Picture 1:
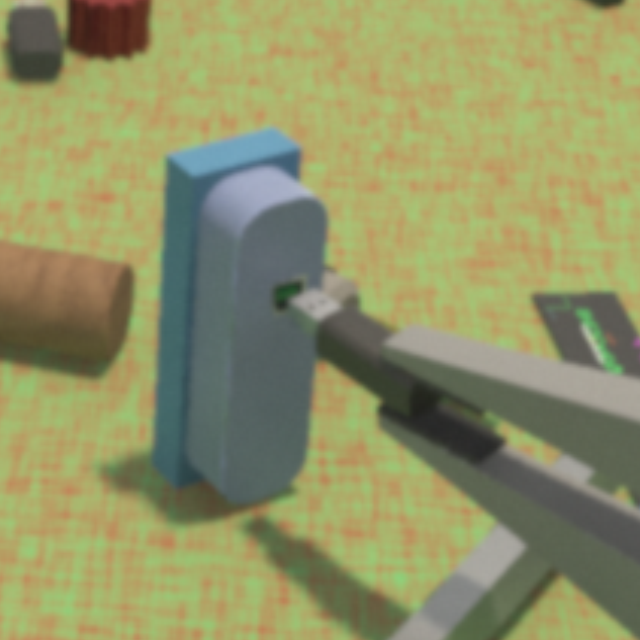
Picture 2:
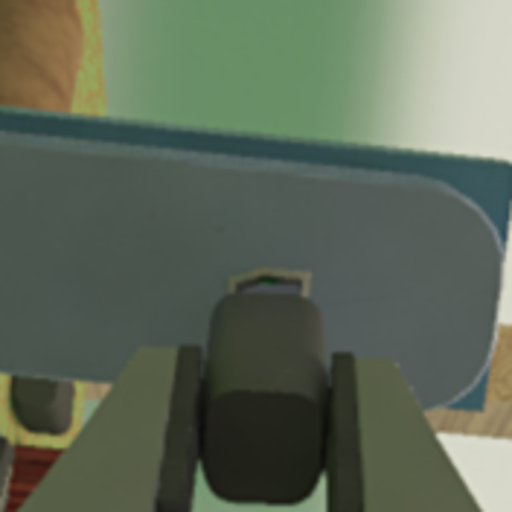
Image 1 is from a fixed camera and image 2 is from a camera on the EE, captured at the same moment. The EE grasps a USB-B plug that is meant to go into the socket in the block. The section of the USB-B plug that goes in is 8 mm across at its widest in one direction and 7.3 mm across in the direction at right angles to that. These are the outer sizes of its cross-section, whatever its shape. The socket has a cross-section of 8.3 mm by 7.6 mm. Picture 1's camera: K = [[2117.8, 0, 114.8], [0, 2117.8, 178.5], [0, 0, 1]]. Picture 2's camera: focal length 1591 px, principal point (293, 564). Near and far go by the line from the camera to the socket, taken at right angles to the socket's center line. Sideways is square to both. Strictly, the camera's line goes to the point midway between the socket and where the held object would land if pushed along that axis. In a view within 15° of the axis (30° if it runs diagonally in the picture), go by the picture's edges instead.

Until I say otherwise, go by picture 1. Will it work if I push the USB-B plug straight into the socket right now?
No. Swing the USB-B plug's back end 4° toward the bottom of the picture and 4° nearer to the camera, pivoting on its leading end. Turn it 3° clockwise, as seen from its back end. Then guide it straight in.
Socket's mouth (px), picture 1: (288, 296)
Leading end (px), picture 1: (300, 306)
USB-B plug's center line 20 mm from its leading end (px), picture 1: (357, 346)
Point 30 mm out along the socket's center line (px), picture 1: (364, 358)
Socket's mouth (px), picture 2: (266, 311)
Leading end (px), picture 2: (266, 319)
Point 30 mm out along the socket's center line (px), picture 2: (268, 362)
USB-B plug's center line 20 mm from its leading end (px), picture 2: (265, 372)
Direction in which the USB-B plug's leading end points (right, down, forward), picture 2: [-0.01, -0.40, 0.91]
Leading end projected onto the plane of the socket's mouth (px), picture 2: (266, 311)
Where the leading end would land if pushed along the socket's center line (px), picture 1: (288, 296)
